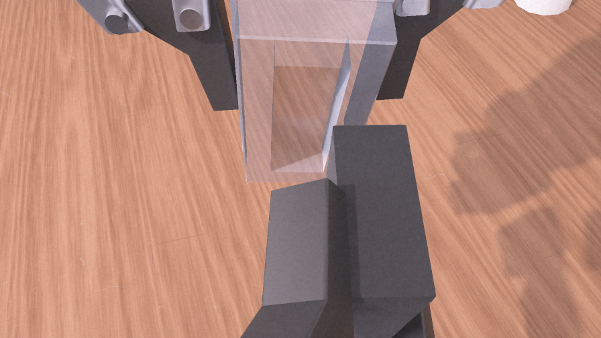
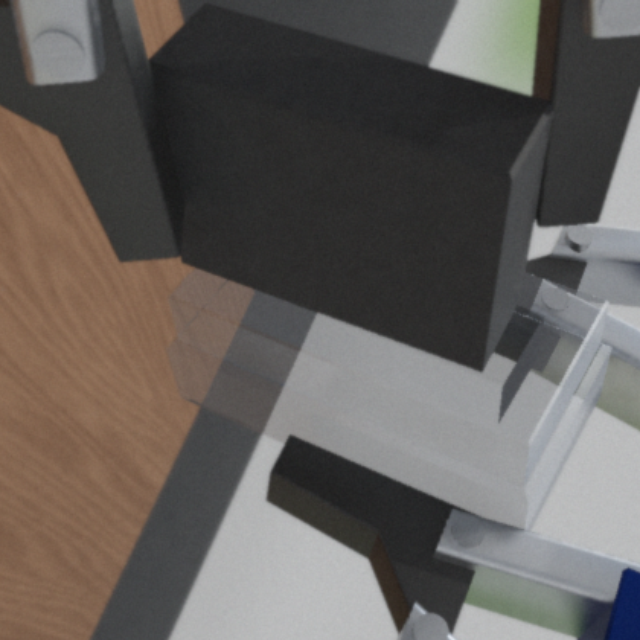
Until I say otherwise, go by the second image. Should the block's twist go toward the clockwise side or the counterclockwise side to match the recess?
clockwise

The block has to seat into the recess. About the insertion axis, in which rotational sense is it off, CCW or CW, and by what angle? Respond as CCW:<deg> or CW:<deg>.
CCW:4

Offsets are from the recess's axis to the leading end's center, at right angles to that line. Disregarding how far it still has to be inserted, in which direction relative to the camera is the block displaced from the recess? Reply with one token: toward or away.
toward

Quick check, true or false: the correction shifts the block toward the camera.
False

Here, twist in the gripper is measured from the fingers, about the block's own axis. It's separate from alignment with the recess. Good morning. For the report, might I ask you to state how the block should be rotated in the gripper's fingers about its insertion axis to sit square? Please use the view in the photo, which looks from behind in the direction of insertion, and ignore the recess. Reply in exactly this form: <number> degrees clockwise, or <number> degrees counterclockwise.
29 degrees counterclockwise

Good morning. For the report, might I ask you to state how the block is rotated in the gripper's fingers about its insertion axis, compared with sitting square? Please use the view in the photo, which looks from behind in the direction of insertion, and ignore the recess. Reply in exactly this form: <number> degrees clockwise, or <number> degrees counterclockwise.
29 degrees clockwise

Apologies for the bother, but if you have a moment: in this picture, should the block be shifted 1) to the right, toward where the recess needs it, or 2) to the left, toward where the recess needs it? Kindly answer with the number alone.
1

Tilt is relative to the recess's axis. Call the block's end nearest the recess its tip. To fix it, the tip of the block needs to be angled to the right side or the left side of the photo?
It needs to be angled to the right side.

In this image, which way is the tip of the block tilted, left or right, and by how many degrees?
Left, 2 degrees
